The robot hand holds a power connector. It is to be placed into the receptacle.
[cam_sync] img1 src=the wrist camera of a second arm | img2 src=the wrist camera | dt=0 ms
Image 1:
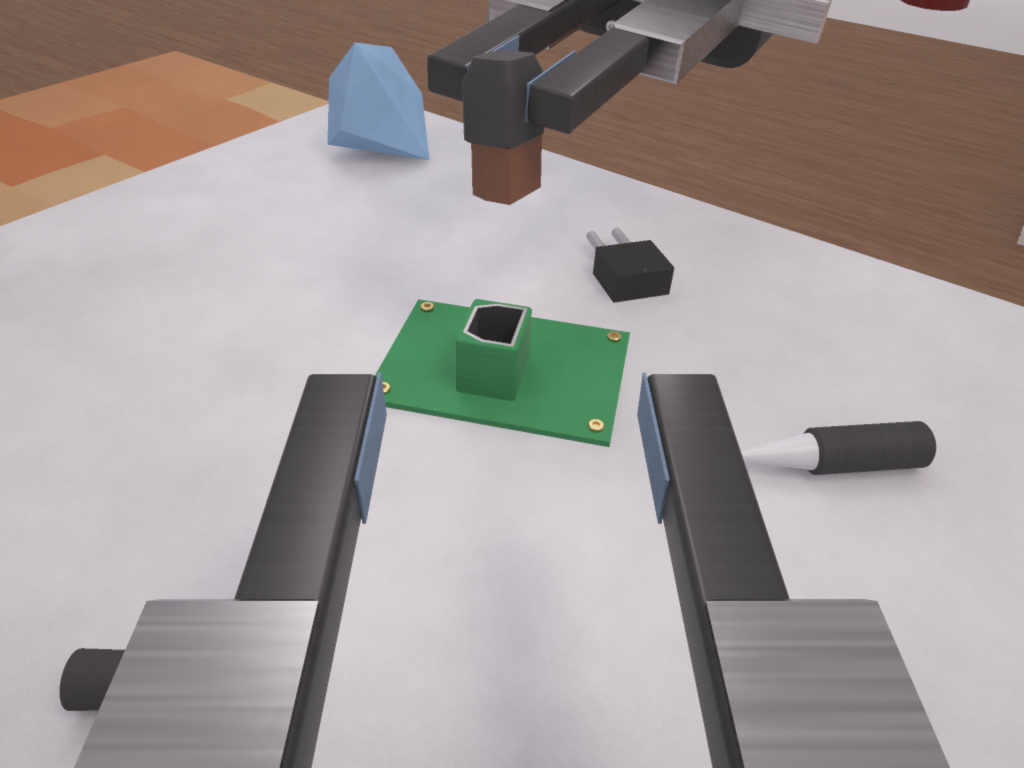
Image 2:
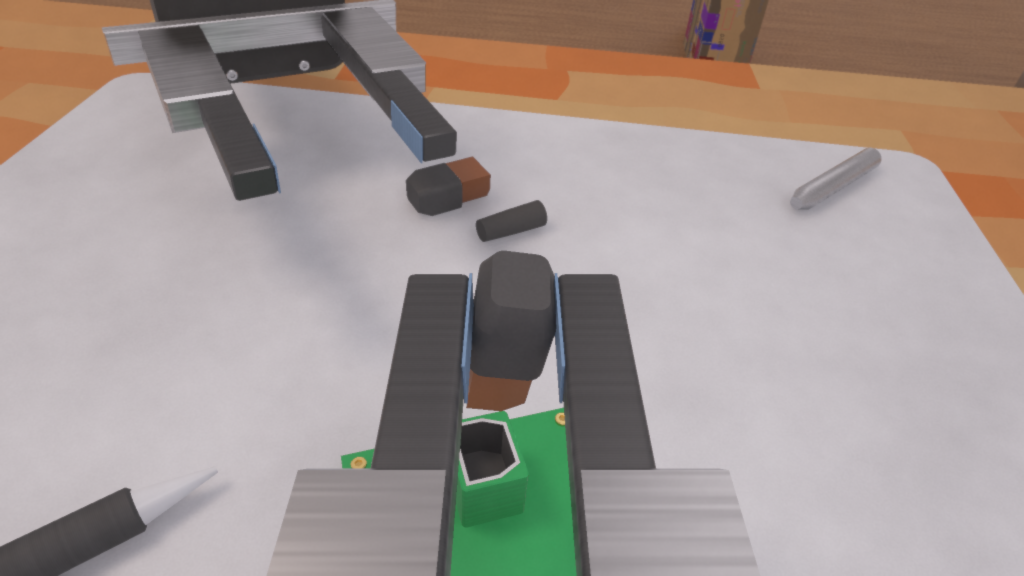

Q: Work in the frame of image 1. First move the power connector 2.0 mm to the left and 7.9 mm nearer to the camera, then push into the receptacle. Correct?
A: No. Tilt the power connector's back end 9 deg nearer to the camera, pivoting on its lower end. Turn it 17 deg anticlockwise, as seen from its back end. Then make that move, and slide it straight in.
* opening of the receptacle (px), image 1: (494, 322)
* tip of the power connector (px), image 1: (504, 192)
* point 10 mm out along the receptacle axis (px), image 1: (495, 297)
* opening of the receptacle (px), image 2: (485, 448)
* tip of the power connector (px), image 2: (496, 378)
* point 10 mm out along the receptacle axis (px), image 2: (486, 428)
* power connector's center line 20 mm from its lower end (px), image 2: (508, 332)
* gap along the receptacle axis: 43.1 mm
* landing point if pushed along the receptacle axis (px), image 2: (491, 470)
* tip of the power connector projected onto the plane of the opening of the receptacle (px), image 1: (501, 309)
